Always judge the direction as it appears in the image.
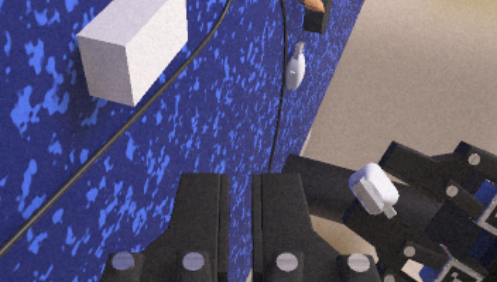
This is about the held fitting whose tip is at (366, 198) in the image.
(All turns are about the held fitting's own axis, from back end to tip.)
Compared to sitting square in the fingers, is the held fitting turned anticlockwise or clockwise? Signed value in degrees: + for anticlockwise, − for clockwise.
-21.9
